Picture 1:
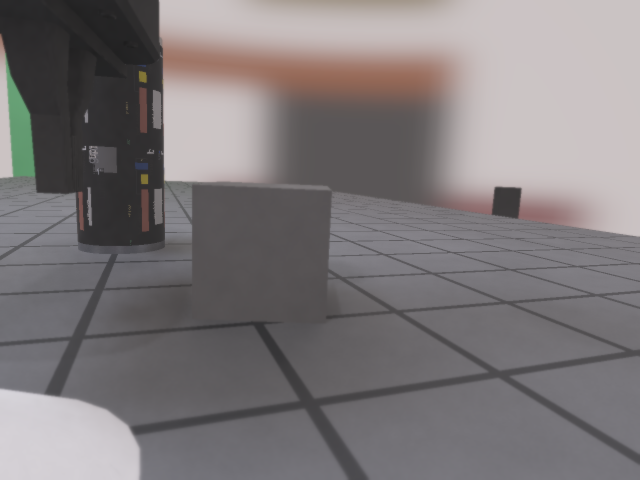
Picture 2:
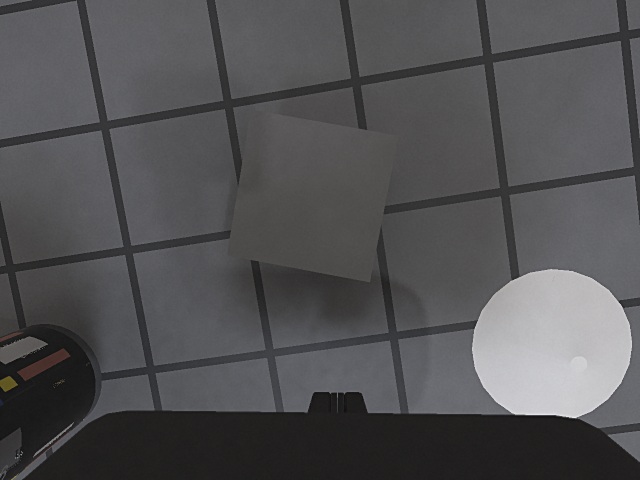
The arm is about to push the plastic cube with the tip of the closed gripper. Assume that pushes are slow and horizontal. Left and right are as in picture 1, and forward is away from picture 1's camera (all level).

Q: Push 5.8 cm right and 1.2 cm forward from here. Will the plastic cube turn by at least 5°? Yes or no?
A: Yes
